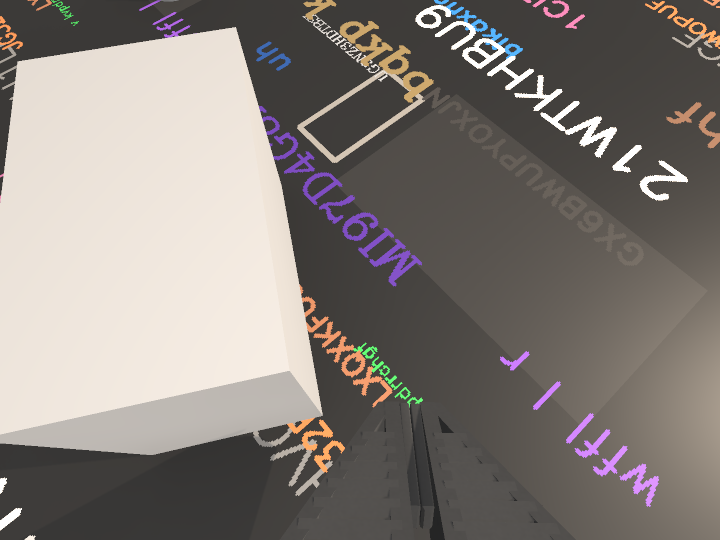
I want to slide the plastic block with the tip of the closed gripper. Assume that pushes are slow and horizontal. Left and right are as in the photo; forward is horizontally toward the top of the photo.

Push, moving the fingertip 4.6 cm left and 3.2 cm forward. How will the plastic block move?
It slides, and turns clockwise by about 10° (seen from above).

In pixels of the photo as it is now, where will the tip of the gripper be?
[223, 283]

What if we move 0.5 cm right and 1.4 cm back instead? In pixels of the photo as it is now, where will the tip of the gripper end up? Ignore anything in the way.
[435, 479]

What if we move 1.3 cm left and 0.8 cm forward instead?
[353, 376]

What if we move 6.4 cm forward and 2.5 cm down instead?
[393, 223]

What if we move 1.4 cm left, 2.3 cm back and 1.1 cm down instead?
[347, 519]

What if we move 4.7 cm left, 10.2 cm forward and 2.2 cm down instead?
[262, 127]

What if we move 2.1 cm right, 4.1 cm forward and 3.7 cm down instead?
[456, 299]

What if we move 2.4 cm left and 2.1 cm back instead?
[298, 515]
